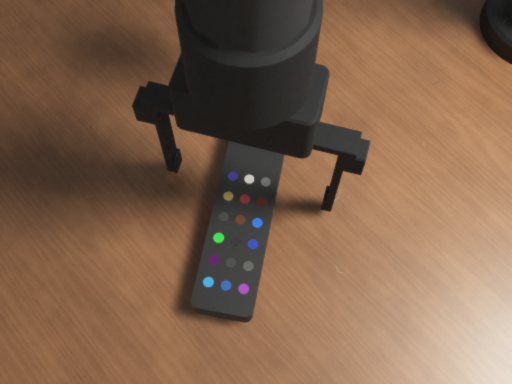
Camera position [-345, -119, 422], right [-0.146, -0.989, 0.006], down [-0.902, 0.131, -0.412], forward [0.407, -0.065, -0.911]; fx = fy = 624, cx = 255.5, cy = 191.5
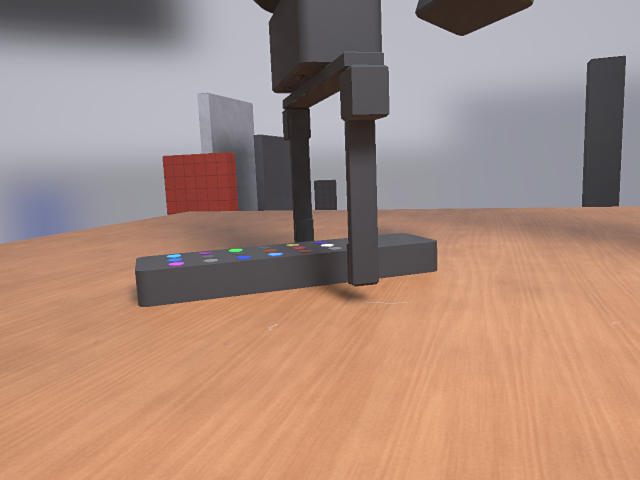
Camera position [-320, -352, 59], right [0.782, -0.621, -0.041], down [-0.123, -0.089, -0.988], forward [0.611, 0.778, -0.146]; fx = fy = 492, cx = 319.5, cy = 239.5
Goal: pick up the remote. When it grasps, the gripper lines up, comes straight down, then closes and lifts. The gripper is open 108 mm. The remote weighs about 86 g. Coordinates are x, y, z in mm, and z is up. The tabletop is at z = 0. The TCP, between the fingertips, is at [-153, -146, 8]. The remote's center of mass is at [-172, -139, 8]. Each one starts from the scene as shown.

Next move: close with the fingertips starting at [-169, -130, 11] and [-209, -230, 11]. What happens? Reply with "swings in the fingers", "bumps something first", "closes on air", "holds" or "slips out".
bumps something first

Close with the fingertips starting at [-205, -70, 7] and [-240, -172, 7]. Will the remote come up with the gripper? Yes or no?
Yes

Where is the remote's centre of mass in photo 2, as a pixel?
[292, 264]

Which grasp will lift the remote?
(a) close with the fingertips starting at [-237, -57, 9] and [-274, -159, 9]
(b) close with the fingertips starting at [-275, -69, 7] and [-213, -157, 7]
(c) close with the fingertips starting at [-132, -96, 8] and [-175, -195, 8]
(c)

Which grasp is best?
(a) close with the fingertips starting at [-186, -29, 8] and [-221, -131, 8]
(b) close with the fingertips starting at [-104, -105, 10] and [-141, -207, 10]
(b)

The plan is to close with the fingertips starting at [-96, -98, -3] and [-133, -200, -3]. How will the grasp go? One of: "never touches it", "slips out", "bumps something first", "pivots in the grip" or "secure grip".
bumps something first

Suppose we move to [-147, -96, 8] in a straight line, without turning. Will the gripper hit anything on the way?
Yes

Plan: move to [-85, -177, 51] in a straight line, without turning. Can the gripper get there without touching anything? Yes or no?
Yes
